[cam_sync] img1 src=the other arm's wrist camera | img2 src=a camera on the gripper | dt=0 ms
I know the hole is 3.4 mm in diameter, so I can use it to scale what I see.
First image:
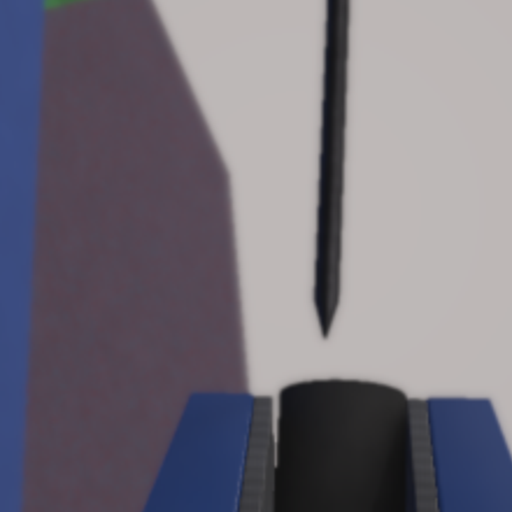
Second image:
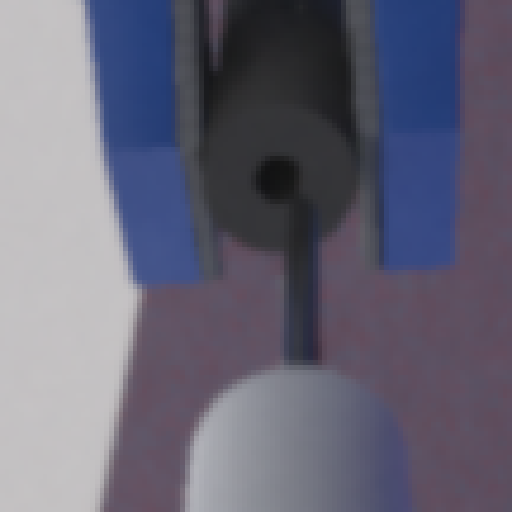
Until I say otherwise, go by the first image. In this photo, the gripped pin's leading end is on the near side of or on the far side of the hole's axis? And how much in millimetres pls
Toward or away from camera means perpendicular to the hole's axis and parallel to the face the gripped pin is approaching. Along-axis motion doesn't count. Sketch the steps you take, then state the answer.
The first image: leading end at (325, 339), hole at (343, 395)
The second image: leading end at (302, 197), hole at (279, 179)
Let g be the gap along the axis, d the offset away from the first image's camera, and s the offset to the right in the first image
s ≈ -1.6 mm
In the first image it looks 4.5 mm out along the axis: 0.97 g - 0.25 d = 4.5
In the second image it looks 1.1 mm out along the axis: 0.3 g + 0.95 d + 0.1 s = 1.1
Solving: g = 4.6 mm, d = -0.1 mm
Answer: 0.1 mm to the near side
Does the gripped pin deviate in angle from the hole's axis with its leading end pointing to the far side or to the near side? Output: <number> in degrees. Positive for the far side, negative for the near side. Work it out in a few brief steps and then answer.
Leading end at (325, 339)
30 mm back along its center line: (337, 30)
If it were straight, that would be at (336, 22)
The difference has a component of 8.3 px to the far side
At about 5.54 px/mm, that's 8.3 / 5.54 = 1.5 mm
Its rear end leans asin(1.5 / 30) = 3° that way, so its leading end points to the near side
Answer: -3
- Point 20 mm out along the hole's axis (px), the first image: (349, 170)
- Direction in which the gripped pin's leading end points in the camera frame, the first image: [-0.04, 0.90, -0.42]
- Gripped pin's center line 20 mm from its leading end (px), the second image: (301, 319)
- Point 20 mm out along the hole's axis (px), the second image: (275, 280)
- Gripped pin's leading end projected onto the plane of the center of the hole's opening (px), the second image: (303, 176)
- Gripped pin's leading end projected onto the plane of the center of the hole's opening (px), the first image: (323, 394)
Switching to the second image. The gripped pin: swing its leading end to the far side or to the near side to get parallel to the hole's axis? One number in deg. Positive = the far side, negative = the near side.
+3
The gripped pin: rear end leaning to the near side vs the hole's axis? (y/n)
No
